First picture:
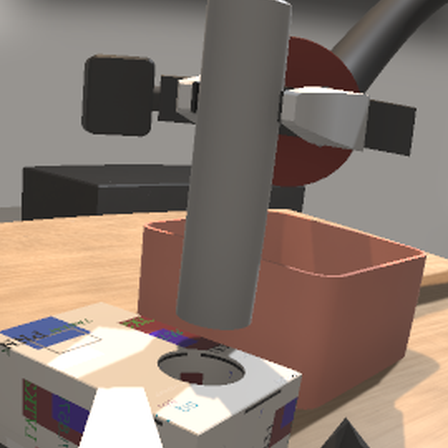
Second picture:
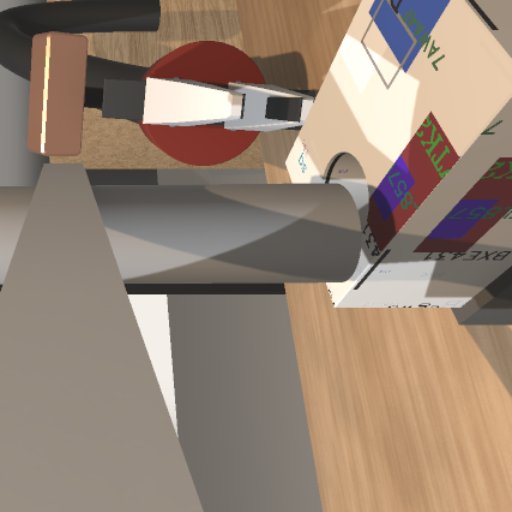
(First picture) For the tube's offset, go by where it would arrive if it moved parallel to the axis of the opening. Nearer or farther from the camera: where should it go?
nearer
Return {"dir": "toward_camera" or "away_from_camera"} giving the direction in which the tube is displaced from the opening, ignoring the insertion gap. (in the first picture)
{"dir": "away_from_camera"}
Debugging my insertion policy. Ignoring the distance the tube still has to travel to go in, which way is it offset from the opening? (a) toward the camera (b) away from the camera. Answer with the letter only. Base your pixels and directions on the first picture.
b
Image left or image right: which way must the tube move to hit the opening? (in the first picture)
Image left
